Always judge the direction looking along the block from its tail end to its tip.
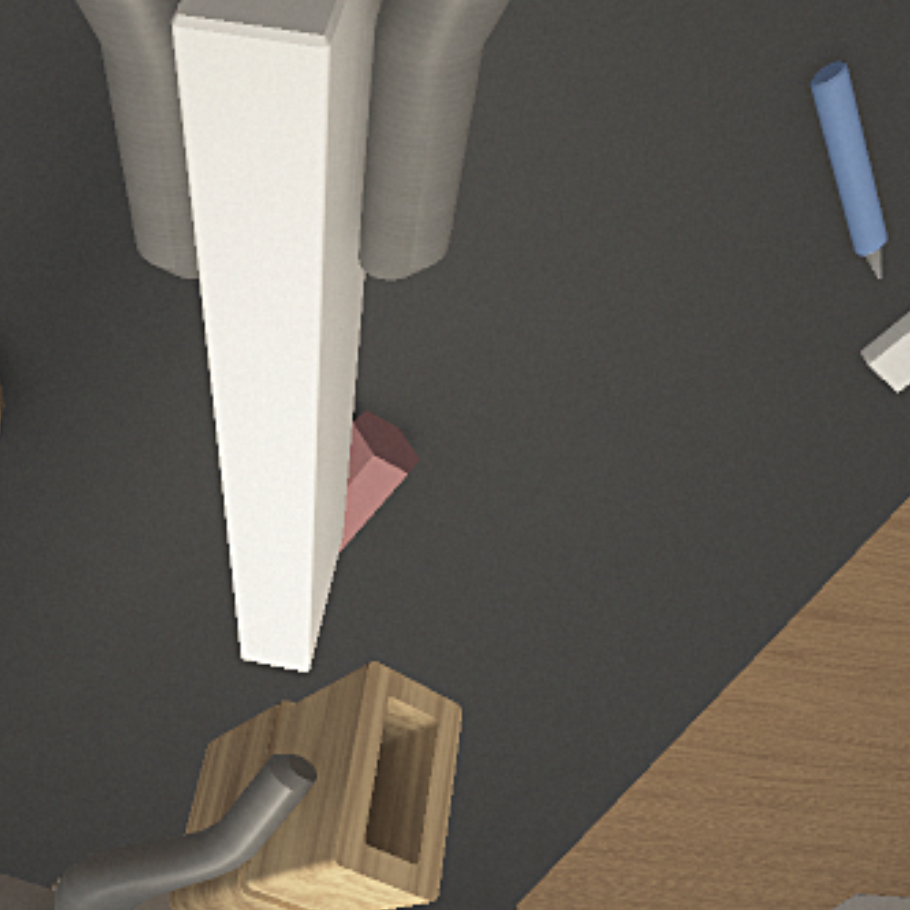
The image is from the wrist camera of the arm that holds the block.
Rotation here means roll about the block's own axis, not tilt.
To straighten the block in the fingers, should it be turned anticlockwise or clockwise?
anticlockwise
